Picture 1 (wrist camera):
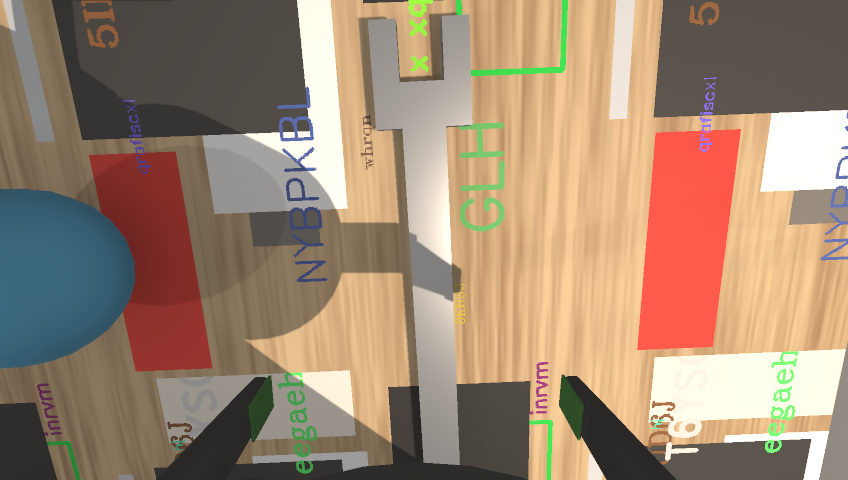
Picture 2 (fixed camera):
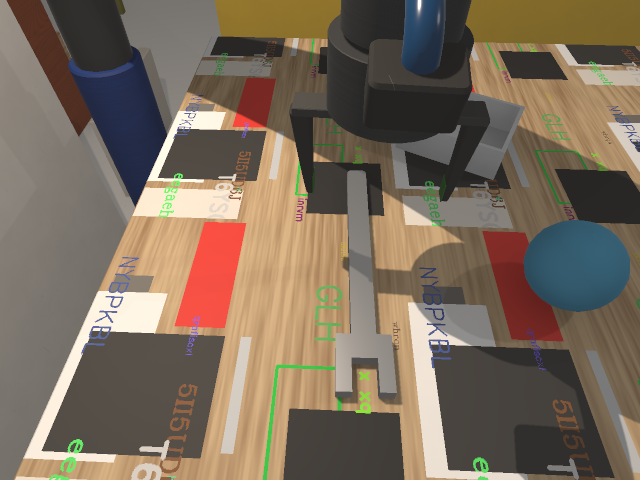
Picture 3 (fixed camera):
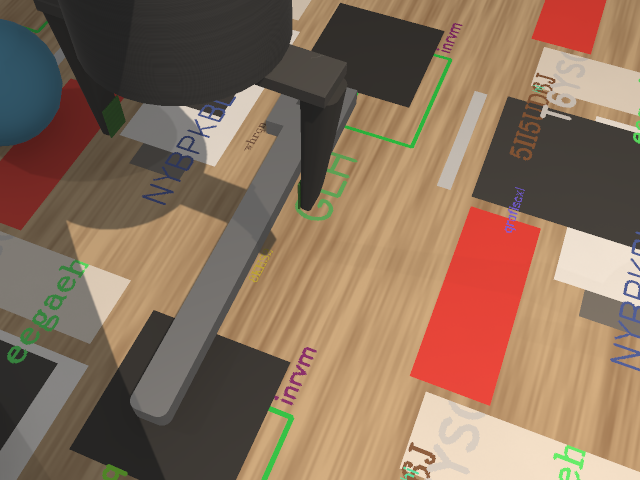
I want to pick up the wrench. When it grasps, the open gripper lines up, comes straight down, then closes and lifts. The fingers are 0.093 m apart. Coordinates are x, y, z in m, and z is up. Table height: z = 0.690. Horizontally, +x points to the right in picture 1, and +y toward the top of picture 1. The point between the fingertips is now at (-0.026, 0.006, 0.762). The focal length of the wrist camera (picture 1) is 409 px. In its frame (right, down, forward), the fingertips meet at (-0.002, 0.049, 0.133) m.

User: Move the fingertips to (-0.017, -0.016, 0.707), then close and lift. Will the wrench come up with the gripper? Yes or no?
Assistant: No
